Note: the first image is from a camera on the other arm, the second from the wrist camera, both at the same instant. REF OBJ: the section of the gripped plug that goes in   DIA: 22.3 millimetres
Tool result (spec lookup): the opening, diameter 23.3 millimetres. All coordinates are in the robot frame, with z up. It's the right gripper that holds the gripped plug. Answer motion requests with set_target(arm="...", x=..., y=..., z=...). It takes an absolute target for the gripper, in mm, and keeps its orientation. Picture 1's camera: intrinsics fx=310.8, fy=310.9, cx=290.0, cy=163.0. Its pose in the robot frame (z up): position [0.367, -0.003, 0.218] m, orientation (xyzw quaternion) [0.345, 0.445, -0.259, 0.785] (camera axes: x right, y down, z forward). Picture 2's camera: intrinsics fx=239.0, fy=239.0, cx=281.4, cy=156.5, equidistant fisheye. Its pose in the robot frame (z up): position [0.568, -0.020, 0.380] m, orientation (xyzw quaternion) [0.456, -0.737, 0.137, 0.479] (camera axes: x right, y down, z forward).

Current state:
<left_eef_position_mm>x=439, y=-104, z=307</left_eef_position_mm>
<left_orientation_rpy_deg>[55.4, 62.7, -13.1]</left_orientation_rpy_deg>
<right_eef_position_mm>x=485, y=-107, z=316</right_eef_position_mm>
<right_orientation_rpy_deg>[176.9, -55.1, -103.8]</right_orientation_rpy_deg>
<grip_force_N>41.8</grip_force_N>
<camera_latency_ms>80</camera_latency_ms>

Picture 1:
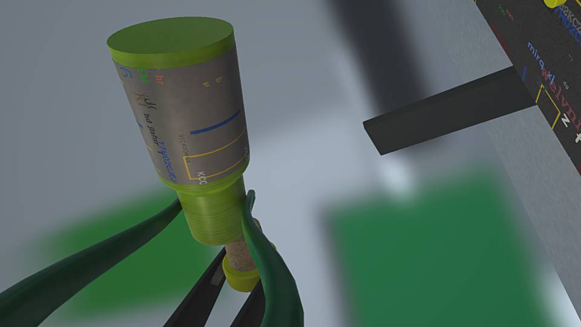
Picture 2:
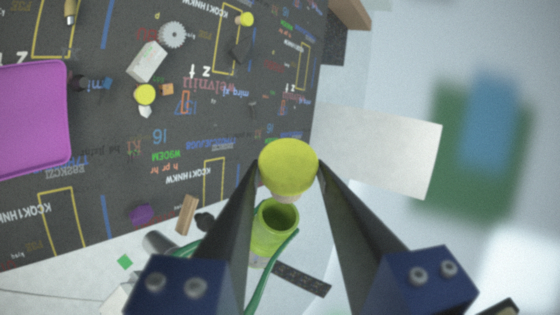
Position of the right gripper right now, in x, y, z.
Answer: x=485, y=-107, z=316
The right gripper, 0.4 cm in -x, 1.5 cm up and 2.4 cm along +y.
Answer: set_target(arm="right", x=481, y=-83, z=331)
